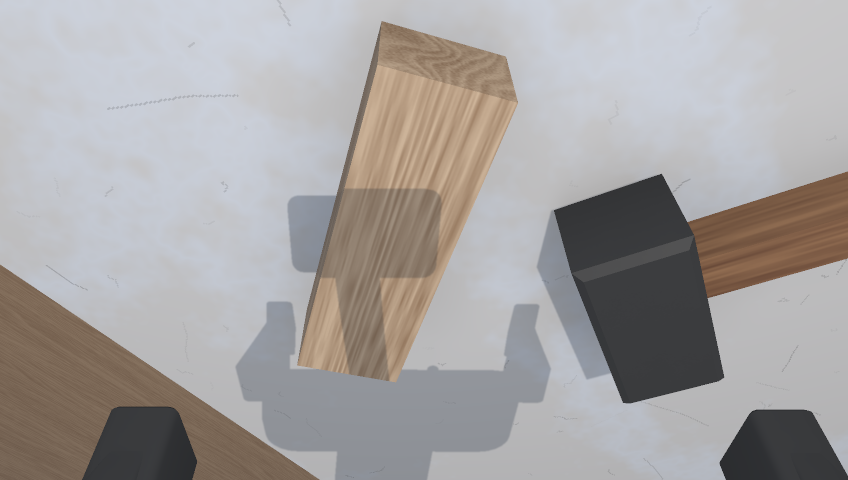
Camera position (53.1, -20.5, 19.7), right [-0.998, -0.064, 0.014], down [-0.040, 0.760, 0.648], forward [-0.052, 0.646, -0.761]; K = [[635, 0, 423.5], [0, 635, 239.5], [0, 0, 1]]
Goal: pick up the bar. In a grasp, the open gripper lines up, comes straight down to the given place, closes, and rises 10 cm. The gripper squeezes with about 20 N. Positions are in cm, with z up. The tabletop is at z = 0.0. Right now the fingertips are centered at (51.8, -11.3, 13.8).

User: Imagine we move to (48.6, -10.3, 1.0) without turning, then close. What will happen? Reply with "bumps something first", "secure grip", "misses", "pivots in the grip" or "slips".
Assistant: bumps something first
